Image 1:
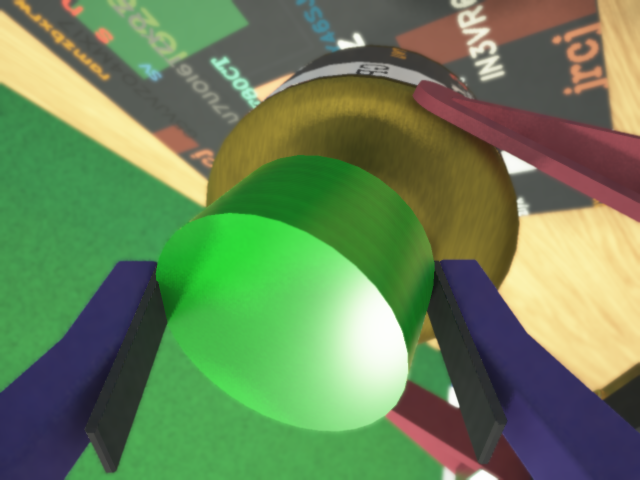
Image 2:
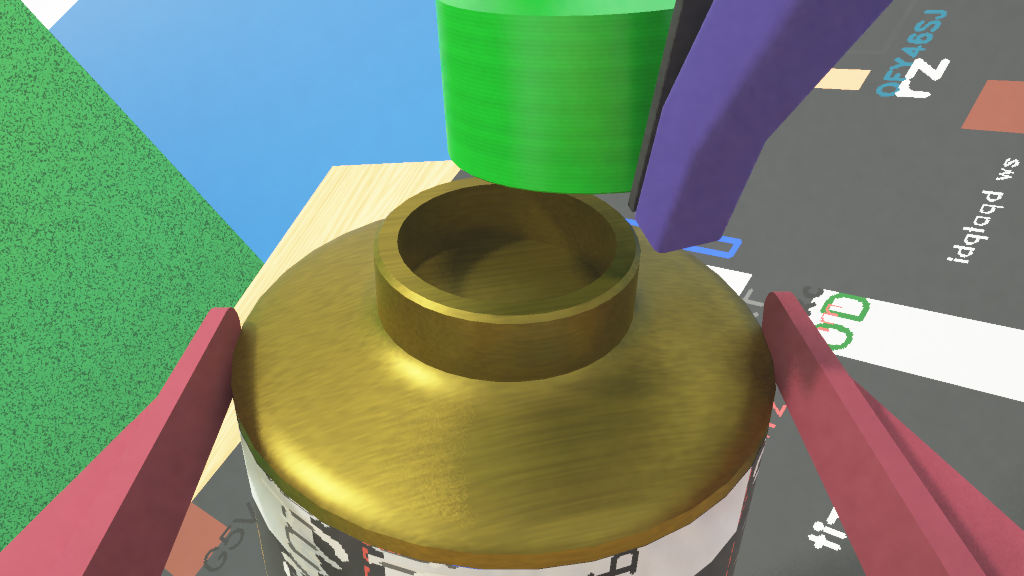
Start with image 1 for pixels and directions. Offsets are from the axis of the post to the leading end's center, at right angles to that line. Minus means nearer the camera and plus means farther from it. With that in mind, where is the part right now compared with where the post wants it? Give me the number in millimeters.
-15 mm

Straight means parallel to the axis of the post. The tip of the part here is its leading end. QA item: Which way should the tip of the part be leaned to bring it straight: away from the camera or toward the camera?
The tip should be leaned 2.5° away from the camera.

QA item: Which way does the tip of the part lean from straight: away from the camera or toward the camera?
The tip leans 2.5° toward the camera.

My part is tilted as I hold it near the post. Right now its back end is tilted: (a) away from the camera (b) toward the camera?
a

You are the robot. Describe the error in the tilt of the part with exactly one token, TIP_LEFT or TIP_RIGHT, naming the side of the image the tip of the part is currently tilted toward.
TIP_RIGHT

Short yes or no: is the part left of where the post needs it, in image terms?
Yes

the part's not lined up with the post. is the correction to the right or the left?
to the right
